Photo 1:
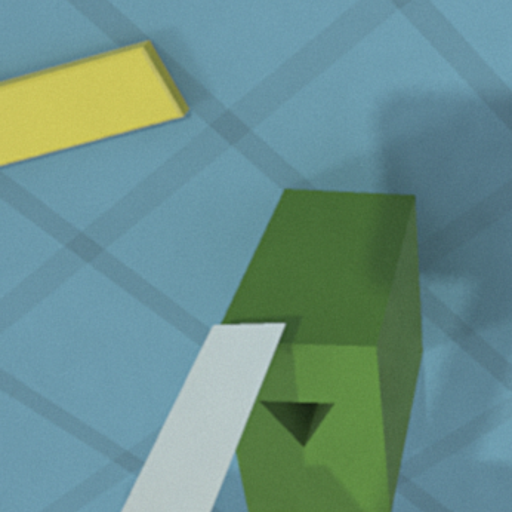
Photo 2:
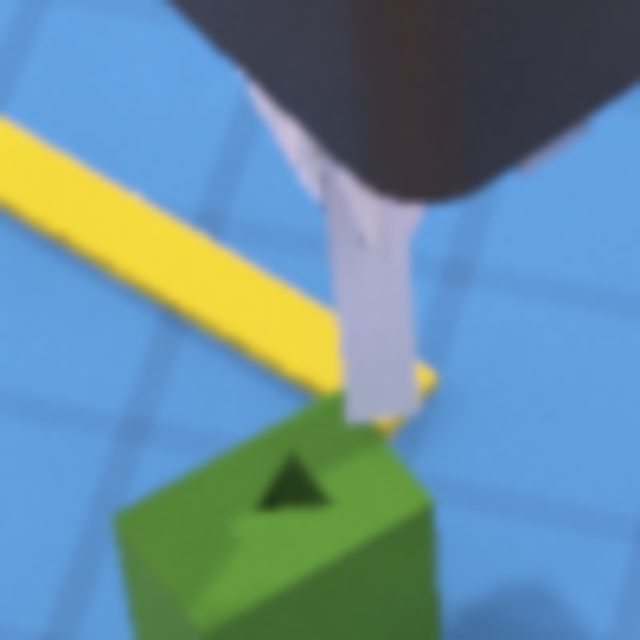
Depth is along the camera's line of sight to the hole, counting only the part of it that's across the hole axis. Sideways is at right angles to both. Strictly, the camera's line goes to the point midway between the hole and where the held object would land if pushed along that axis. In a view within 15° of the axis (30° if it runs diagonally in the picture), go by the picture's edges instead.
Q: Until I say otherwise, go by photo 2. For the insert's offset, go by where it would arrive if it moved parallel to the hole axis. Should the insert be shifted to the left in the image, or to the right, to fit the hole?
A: It should be shifted to the left.

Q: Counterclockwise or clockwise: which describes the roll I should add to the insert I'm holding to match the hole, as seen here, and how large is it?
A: Clockwise, 5°.

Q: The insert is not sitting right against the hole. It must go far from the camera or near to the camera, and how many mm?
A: Near to the camera, by 14.1 mm.

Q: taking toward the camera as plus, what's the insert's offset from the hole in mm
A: -14.1 mm
